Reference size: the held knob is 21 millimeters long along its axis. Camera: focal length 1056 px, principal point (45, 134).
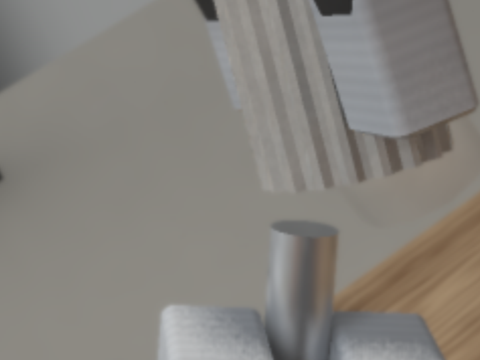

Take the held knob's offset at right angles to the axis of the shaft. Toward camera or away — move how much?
9.0 mm toward the camera.
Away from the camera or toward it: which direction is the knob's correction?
Toward the camera.
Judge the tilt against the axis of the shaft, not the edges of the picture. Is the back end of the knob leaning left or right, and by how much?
Left, 18°
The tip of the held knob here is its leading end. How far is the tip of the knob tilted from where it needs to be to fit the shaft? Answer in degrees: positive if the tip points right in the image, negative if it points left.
+18°
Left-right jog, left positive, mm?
4.4 mm
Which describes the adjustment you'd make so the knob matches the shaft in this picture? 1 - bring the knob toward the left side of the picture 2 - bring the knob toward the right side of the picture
1
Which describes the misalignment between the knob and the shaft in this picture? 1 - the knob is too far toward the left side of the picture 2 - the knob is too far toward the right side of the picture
2
